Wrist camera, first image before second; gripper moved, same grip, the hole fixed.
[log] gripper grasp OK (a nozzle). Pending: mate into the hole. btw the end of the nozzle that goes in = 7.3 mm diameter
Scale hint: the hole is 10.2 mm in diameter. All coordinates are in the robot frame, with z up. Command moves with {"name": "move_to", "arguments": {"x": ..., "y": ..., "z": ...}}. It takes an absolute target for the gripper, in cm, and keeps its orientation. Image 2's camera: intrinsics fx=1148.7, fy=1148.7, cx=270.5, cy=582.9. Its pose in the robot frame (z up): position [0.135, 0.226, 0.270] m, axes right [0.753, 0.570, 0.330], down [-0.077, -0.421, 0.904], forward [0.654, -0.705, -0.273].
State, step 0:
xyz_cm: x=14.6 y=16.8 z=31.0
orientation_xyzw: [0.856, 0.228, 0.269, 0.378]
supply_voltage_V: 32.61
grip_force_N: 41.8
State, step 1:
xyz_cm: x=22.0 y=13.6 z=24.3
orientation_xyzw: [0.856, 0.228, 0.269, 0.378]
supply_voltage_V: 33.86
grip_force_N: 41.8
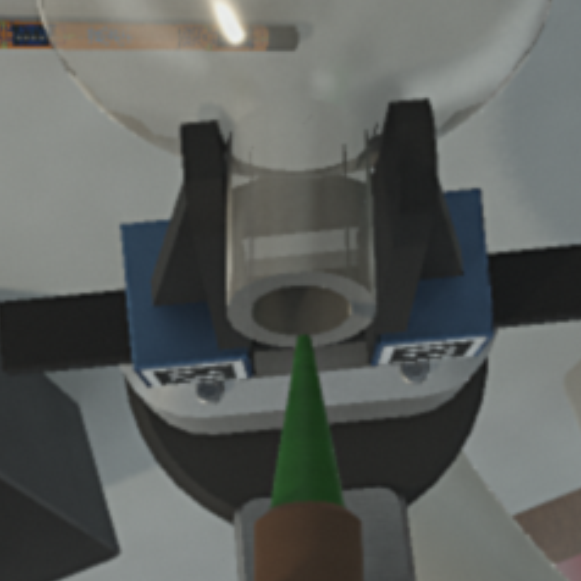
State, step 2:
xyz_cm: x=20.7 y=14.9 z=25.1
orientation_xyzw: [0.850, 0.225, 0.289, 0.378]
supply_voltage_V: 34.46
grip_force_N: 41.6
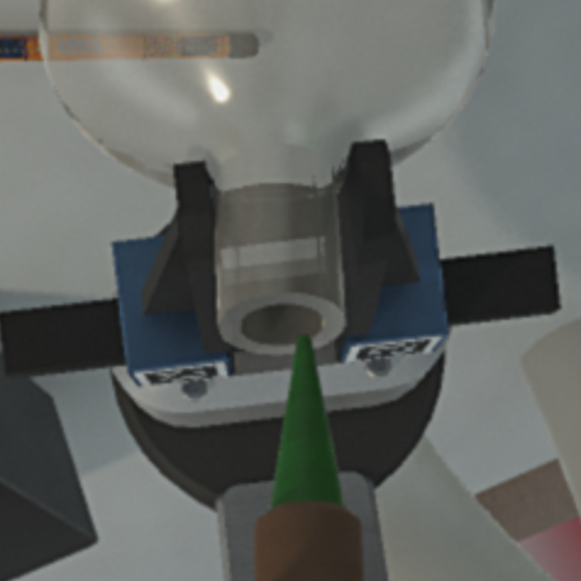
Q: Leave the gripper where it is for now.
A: {"name": "move_to", "arguments": {"x": 20.7, "y": 14.9, "z": 25.1}}
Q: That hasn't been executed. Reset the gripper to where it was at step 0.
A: {"name": "move_to", "arguments": {"x": 14.6, "y": 16.8, "z": 31.0}}
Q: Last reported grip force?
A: 41.6 N
